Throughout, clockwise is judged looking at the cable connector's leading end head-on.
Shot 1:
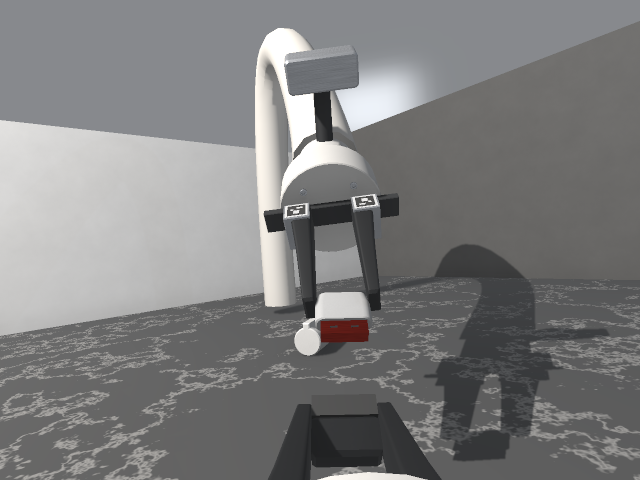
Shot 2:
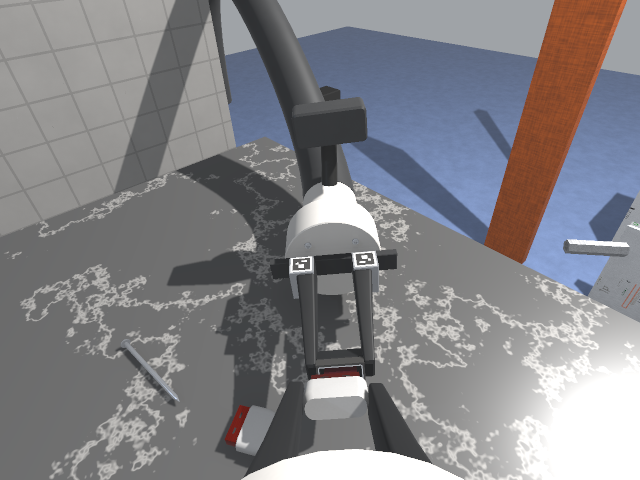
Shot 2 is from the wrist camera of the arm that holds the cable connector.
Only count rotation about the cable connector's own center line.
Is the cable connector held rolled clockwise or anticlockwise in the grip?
Clockwise
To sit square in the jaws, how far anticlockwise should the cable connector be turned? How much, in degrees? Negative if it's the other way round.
6
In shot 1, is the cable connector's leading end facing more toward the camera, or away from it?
Toward
